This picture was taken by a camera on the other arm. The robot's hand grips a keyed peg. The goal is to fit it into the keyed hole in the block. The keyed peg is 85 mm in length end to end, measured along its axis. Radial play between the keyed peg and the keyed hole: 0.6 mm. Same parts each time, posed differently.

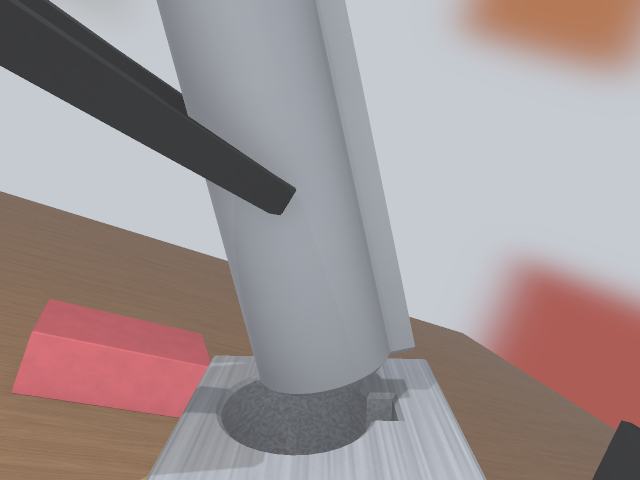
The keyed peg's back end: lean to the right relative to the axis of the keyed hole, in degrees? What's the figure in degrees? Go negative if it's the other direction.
-14

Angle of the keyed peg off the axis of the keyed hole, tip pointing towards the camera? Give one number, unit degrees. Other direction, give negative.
1

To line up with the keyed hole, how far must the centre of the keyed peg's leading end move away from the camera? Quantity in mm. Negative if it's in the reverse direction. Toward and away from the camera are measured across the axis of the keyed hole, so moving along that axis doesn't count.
-9.1

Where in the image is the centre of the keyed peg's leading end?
[325, 362]

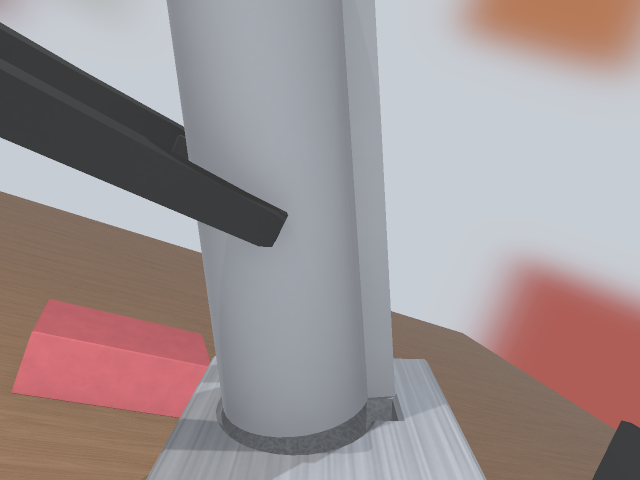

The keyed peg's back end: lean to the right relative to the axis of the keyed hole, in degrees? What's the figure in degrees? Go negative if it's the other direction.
-5

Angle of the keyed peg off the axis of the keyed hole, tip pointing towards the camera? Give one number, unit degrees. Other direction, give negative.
-1

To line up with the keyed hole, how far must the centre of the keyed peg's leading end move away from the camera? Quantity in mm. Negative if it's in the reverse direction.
-0.1

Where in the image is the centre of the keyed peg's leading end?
[296, 397]

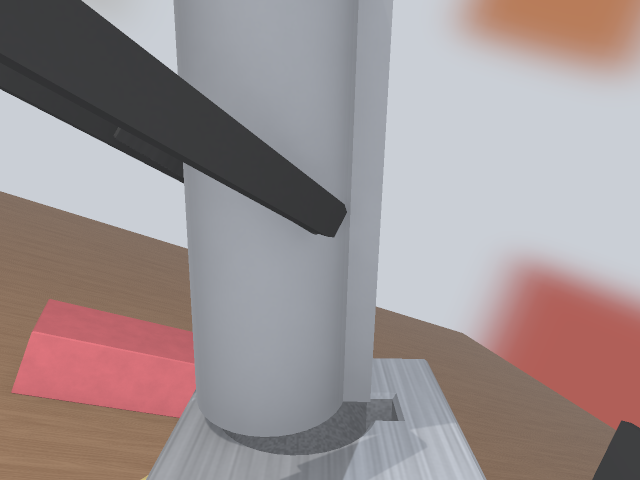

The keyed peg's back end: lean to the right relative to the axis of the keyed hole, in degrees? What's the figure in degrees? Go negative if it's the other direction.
0

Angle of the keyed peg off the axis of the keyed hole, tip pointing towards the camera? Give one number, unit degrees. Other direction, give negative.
-4

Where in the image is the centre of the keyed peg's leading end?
[271, 393]

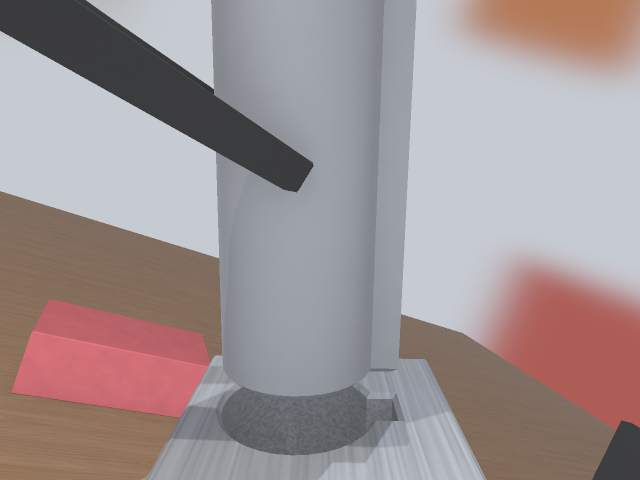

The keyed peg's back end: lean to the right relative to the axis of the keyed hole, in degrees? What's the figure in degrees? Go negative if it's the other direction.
0

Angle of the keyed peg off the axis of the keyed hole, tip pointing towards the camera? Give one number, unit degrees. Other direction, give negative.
0

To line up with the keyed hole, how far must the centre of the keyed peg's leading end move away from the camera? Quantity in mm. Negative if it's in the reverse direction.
0.0

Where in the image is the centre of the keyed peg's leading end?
[297, 363]

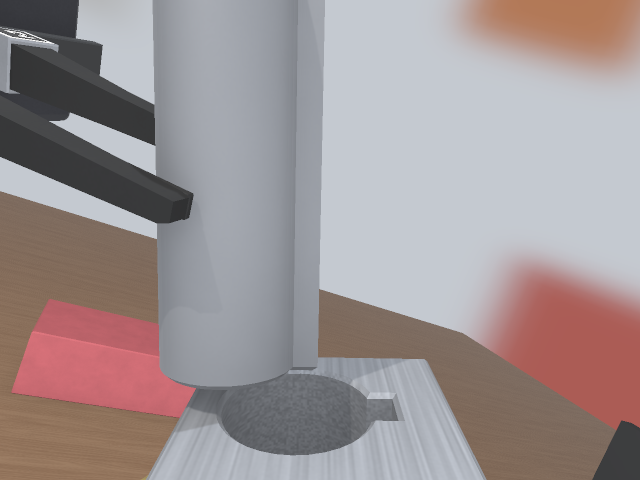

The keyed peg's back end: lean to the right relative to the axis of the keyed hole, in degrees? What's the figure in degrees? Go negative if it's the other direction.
1

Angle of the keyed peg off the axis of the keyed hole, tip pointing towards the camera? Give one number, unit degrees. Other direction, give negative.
5

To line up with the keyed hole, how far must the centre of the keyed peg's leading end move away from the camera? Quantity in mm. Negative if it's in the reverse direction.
-11.3

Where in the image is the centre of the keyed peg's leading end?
[229, 364]

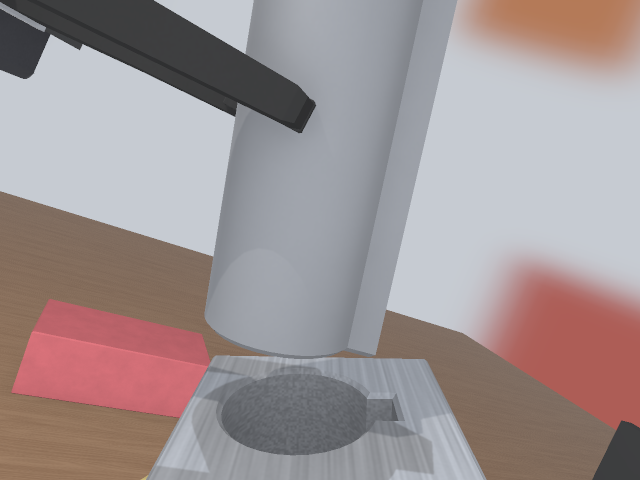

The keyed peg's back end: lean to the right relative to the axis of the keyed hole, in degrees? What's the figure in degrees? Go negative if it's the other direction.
10

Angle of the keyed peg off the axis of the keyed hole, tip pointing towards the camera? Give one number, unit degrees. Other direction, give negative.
0

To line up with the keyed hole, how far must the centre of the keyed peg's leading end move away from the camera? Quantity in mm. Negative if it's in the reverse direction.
-0.6

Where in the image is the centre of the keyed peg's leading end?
[279, 328]

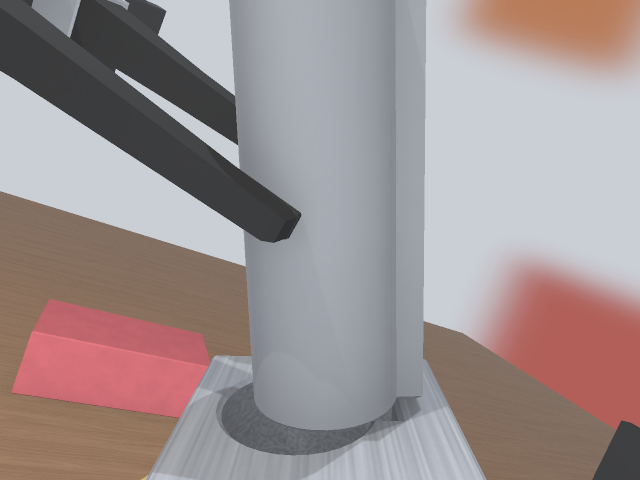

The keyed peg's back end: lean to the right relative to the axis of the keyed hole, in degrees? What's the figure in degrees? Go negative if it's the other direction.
-3

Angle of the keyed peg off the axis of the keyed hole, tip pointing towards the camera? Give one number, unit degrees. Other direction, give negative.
1

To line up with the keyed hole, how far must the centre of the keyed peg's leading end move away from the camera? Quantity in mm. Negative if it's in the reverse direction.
-2.4

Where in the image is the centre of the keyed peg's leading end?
[325, 395]

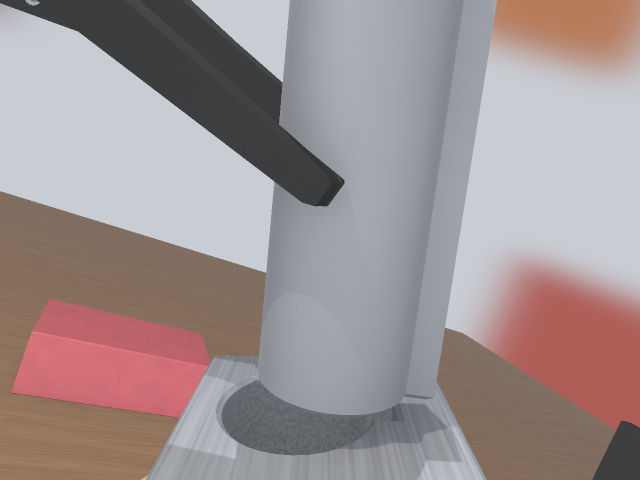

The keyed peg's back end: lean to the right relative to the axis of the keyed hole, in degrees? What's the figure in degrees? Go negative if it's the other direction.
5

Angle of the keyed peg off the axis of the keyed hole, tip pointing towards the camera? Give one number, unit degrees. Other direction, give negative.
1

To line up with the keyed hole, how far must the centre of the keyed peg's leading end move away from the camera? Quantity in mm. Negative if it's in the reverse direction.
1.1

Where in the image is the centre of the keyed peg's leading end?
[331, 380]
